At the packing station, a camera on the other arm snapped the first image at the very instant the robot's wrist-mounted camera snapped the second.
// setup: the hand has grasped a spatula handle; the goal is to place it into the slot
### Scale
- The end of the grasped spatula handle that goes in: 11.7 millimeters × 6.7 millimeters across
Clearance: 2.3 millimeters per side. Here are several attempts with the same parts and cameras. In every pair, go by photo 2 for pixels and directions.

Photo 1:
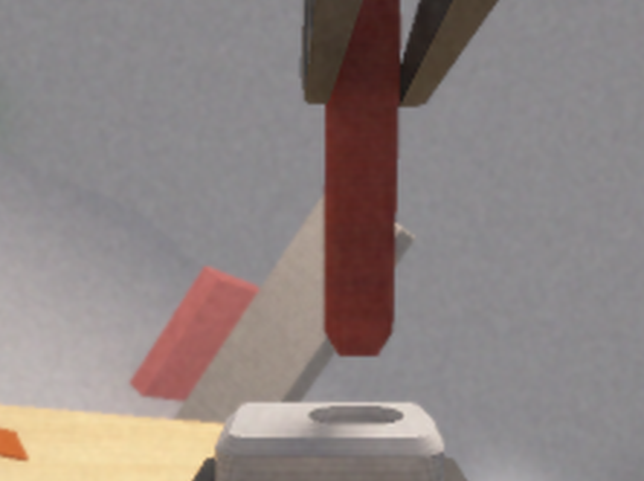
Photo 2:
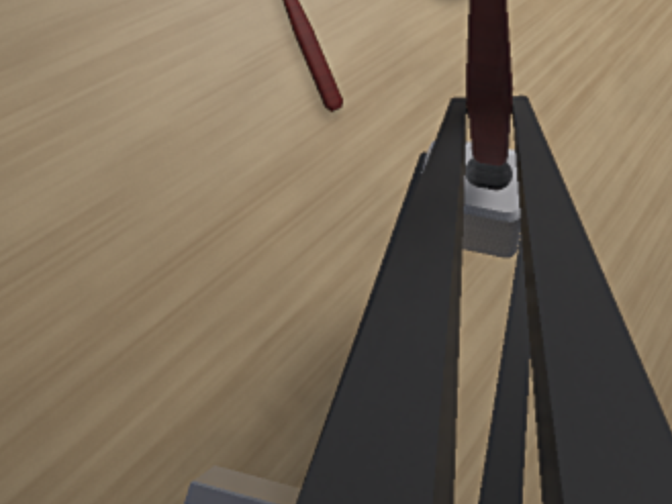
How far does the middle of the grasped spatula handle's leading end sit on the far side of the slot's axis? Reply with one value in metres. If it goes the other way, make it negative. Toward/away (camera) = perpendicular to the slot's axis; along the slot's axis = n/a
0.0014

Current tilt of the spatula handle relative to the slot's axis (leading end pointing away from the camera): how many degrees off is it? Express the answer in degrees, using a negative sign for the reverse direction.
0

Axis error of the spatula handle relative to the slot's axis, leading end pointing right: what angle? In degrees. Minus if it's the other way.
0

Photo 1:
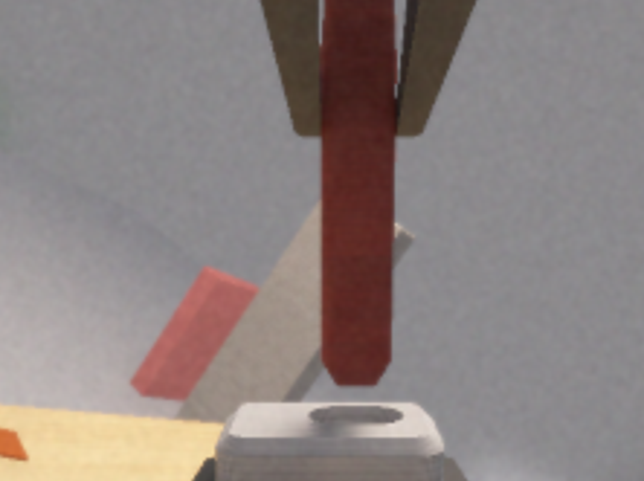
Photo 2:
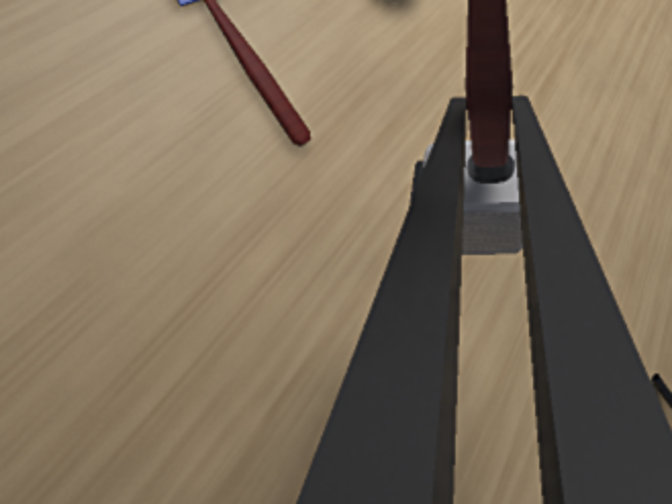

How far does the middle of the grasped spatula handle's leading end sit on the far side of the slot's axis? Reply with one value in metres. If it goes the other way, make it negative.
0.0000

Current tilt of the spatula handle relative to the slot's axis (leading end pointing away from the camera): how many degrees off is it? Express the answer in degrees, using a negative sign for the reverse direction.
0

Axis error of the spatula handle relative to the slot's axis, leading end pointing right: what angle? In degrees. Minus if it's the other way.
0

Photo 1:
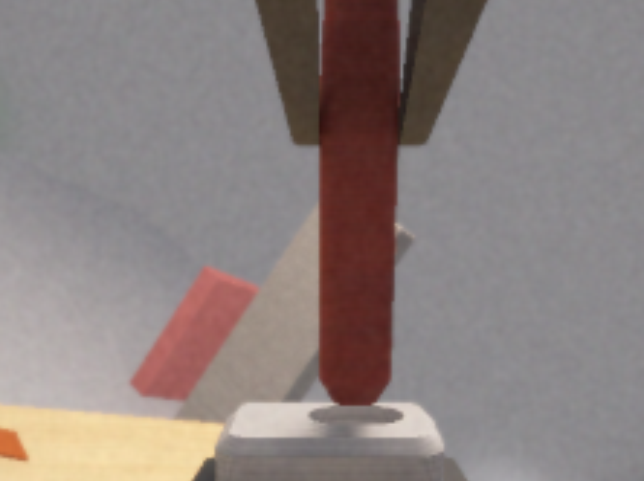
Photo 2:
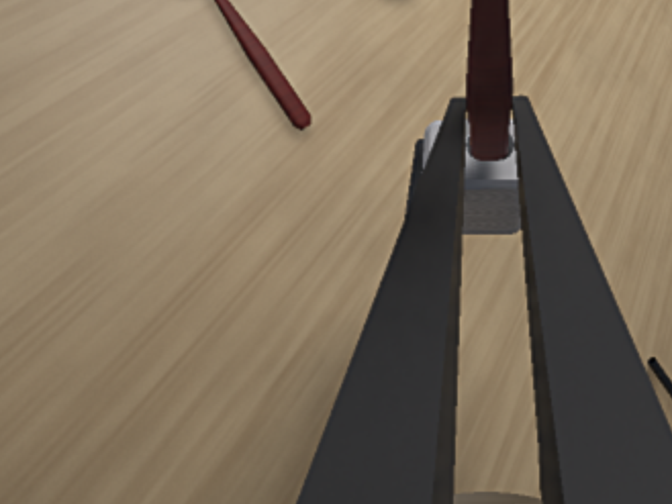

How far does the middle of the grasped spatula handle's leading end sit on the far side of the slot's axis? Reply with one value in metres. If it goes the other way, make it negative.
-0.0047

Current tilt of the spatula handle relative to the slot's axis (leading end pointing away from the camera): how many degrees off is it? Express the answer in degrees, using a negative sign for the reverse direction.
2

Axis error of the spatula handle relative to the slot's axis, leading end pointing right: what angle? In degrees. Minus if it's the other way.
0
